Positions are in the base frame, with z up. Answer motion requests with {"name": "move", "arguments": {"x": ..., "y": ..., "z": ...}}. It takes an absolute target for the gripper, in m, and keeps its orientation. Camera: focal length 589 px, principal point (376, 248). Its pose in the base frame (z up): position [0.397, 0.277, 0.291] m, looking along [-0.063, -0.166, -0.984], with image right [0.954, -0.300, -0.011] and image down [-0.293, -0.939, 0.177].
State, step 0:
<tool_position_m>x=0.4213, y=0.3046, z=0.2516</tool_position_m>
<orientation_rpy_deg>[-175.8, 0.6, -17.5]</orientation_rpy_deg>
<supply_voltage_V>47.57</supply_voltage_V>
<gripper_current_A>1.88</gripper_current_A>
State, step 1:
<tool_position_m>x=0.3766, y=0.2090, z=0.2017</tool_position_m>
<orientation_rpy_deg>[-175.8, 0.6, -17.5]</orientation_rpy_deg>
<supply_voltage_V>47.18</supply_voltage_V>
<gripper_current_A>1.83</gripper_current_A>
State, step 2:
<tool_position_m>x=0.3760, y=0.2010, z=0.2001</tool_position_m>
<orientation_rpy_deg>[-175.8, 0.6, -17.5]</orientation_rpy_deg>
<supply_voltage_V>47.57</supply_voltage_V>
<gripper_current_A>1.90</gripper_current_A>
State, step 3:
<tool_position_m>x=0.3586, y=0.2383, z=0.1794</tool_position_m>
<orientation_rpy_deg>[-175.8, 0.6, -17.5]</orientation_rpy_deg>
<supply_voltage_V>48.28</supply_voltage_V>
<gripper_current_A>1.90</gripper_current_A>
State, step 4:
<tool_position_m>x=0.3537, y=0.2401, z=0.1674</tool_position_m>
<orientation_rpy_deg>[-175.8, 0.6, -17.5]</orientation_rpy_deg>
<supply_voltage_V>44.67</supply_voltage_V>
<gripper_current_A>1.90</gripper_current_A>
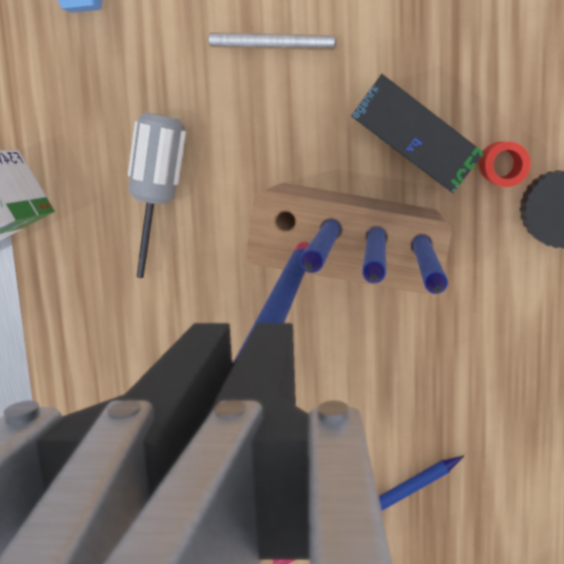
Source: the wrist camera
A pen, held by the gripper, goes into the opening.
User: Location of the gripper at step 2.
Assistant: x=0.3760, y=0.2010, z=0.2001

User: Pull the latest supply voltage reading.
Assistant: 44.67 V

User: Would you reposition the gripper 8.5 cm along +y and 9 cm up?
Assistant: {"name": "move", "arguments": {"x": 0.3537, "y": 0.3251, "z": 0.2574}}

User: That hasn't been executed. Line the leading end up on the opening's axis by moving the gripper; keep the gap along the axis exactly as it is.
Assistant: {"name": "move", "arguments": {"x": 0.3483, "y": 0.2527, "z": 0.1674}}
